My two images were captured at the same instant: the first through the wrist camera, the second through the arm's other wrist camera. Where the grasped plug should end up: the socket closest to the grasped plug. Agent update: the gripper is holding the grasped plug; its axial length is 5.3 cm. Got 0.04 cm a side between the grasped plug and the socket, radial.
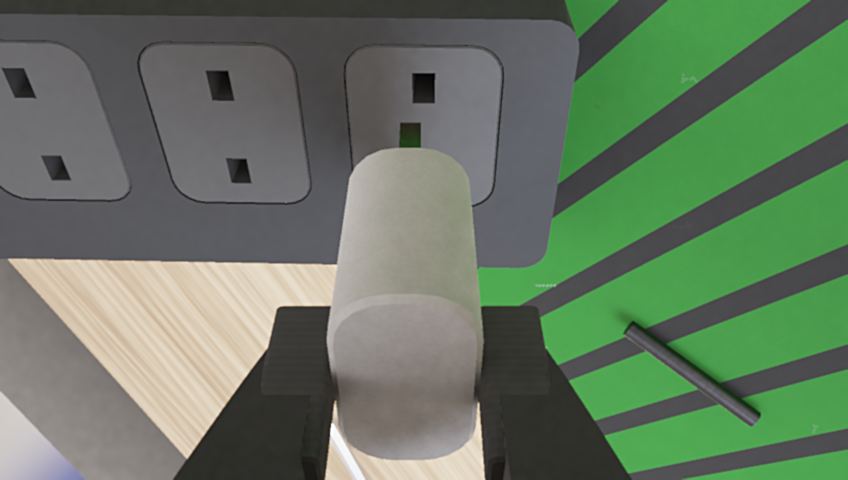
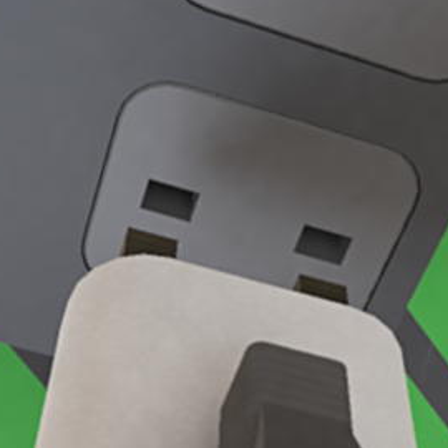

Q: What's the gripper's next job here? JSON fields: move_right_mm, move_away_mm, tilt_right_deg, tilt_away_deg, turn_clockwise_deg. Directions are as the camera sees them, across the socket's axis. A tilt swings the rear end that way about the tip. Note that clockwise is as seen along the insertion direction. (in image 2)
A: {"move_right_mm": 1.5, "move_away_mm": 2.7, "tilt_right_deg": 0, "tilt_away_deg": -2, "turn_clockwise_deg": 0}
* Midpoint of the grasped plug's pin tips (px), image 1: (411,181)
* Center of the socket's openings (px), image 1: (423,133)
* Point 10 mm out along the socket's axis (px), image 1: (422,159)
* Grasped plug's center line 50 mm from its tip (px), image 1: (406,373)
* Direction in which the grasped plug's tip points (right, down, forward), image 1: [0.00, -0.65, 0.76]
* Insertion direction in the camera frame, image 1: [0.03, -0.66, 0.75]
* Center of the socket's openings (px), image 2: (247,223)
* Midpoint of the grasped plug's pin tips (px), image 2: (234,267)
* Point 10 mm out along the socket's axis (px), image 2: (246,263)
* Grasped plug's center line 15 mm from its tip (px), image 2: (232,343)
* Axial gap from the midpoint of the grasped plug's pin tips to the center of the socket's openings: 14.9 mm
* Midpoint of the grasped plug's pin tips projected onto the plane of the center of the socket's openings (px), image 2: (237,206)
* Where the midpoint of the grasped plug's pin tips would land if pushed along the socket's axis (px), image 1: (414,141)
